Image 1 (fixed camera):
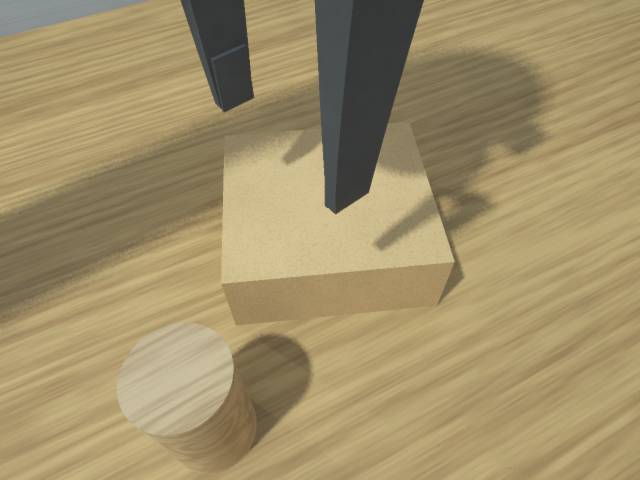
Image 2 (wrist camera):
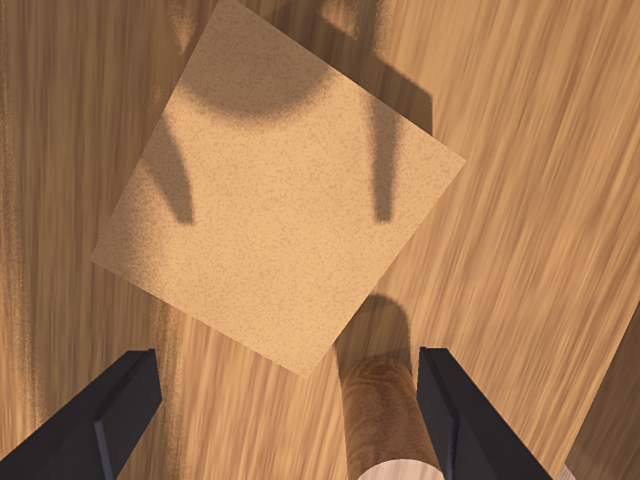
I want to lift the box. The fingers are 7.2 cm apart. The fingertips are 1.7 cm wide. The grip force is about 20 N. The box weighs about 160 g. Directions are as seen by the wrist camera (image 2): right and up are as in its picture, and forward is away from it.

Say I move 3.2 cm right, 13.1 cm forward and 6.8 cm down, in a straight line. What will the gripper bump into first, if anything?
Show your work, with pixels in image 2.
Path of the gripper's tip: (288, 373) to (357, 411)
Height above the table: 11.0 cm to 0.3 cm
After 8.8 cm, a finger hits the cylinder at (435, 468).
Answer: The cylinder
